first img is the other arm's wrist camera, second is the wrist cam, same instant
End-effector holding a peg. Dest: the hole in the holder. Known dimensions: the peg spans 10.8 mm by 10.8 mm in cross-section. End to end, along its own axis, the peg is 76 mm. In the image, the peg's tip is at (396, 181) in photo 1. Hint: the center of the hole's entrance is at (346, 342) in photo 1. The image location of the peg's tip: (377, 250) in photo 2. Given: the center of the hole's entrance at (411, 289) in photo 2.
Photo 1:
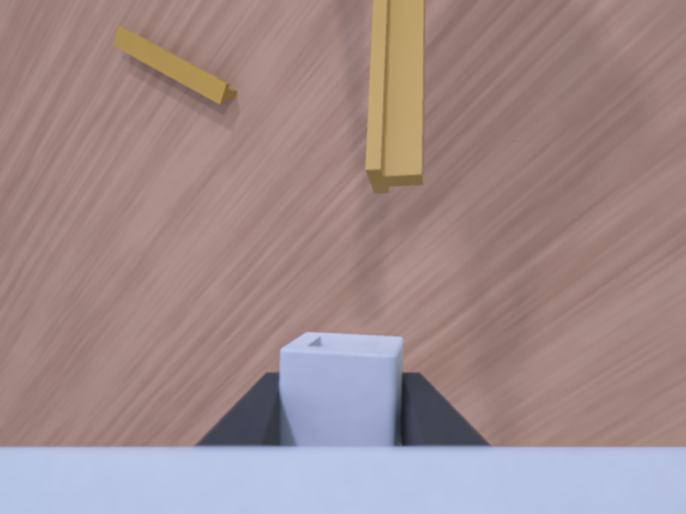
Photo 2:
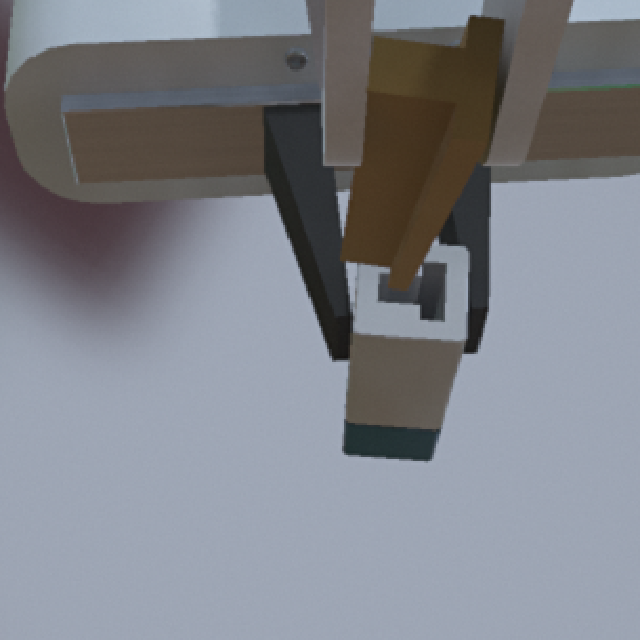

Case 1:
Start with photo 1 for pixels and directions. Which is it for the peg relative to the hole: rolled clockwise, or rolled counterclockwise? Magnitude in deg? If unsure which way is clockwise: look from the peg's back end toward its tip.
4 degrees clockwise
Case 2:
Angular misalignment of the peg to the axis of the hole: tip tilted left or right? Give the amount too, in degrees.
1 degree left
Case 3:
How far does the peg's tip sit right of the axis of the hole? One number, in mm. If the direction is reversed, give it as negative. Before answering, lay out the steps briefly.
Tip at (396, 181), hole at (346, 342)
Gap along the axis ≈ 31.5 mm
Pushed straight in, it lands at (392, 334)
Its miss has a component of 45.5 px right
Scale that way ≈ 5.1 px/mm
Offset = 45.5 / 5.1 = 8.9 mm
Final answer: 8.9
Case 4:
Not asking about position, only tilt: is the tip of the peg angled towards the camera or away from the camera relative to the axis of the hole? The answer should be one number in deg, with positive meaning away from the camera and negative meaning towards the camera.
-21
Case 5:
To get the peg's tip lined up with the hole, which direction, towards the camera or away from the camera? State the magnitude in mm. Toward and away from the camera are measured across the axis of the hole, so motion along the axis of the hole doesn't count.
11.7 mm towards
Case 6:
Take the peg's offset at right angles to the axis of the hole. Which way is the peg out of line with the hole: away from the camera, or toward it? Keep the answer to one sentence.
It is out of line away from the camera.
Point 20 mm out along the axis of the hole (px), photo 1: (348, 235)
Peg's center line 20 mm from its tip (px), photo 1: (398, 98)
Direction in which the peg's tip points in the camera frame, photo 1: [-0.06, 0.94, -0.34]
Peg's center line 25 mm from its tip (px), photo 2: (389, 212)
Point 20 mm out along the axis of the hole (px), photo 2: (422, 227)
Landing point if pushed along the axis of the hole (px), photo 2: (366, 347)
